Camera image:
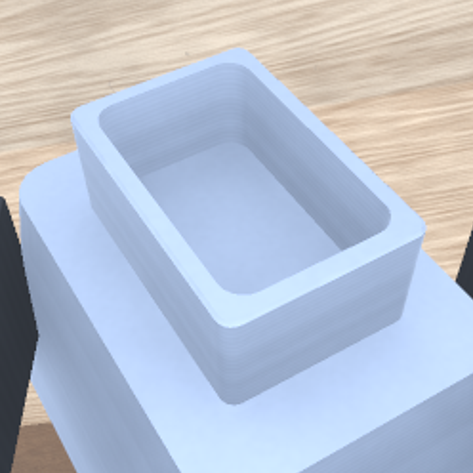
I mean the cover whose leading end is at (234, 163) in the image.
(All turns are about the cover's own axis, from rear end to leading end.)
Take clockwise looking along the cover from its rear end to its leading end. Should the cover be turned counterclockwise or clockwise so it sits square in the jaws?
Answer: counterclockwise

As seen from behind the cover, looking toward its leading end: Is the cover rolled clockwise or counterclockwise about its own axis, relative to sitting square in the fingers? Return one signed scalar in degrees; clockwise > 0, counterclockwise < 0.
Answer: 31

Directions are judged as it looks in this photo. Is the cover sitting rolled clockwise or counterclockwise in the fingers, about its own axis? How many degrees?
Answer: counterclockwise, 31°
